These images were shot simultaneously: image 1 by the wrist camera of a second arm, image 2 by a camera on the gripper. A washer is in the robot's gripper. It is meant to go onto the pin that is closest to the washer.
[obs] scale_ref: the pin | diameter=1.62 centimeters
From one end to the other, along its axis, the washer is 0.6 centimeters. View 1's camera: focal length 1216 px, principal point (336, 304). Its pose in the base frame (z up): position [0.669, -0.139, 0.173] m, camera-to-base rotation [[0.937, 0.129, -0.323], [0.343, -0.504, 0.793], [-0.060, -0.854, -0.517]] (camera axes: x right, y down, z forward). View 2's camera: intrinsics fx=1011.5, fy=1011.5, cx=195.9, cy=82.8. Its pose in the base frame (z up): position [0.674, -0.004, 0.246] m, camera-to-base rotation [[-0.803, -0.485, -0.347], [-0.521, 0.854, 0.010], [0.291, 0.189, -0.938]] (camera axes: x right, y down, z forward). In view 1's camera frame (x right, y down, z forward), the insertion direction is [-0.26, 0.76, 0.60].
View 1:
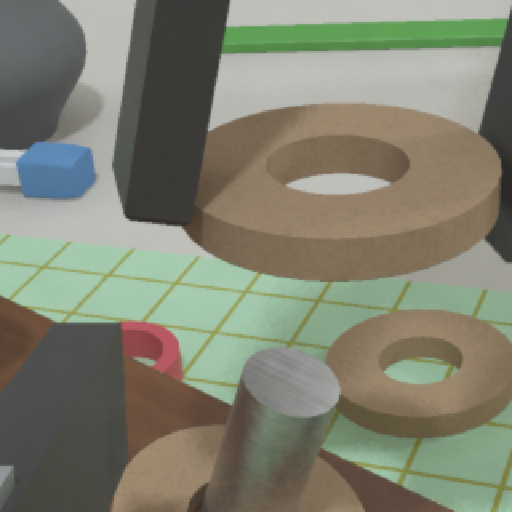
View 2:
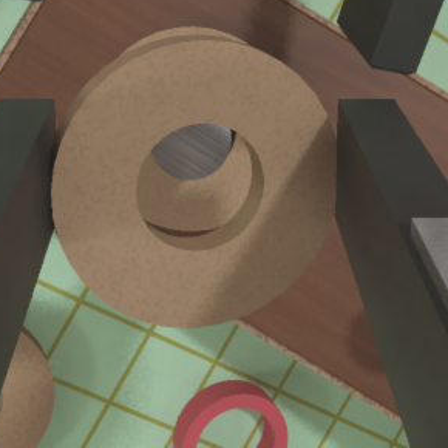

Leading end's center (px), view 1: (338, 203)
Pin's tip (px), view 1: (291, 381)
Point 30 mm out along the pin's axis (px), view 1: (341, 233)
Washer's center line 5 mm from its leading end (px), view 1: (338, 172)
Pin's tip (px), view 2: (190, 139)
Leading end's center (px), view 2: (191, 176)
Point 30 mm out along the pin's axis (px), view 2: (188, 151)
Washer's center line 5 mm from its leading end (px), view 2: (198, 185)
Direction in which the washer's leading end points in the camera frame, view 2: [-0.25, -0.19, 0.95]
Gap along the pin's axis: 32.5 mm
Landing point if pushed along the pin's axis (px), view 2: (191, 159)
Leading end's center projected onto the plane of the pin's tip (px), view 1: (285, 364)
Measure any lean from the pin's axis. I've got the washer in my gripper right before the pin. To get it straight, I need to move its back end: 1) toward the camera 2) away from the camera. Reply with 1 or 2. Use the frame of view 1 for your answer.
1
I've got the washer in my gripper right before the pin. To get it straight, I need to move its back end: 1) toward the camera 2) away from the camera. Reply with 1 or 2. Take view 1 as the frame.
1
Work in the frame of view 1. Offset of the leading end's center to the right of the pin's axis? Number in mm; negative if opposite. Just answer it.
-1.7
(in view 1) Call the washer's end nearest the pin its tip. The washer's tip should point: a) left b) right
a
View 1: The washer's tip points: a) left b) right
b
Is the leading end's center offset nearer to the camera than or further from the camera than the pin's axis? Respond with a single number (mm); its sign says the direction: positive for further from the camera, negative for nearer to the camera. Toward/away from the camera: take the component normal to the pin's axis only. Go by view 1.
3.6
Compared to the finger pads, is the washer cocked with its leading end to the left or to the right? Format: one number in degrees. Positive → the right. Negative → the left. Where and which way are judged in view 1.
14.4
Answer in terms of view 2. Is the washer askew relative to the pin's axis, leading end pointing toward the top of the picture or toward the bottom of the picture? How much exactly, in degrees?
10.1 degrees up
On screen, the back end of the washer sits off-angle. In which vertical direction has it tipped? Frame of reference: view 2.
Down
